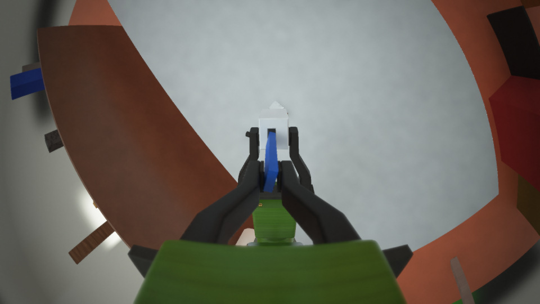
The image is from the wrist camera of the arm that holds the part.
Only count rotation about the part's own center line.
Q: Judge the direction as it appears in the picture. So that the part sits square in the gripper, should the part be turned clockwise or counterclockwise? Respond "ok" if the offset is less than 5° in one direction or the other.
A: Counterclockwise
